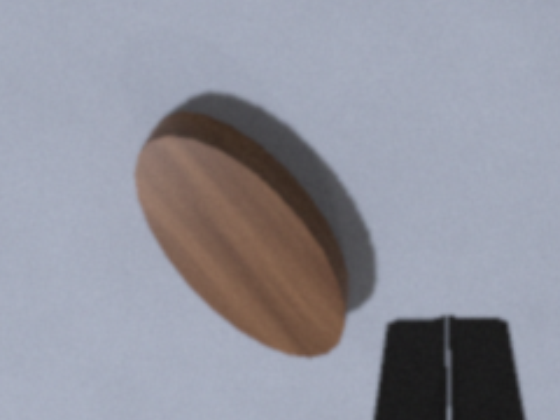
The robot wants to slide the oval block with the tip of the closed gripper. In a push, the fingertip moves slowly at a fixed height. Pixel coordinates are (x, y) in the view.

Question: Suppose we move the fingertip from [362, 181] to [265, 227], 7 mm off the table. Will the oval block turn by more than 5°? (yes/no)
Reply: no

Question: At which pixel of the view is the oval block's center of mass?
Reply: [248, 238]

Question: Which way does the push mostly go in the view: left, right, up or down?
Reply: left
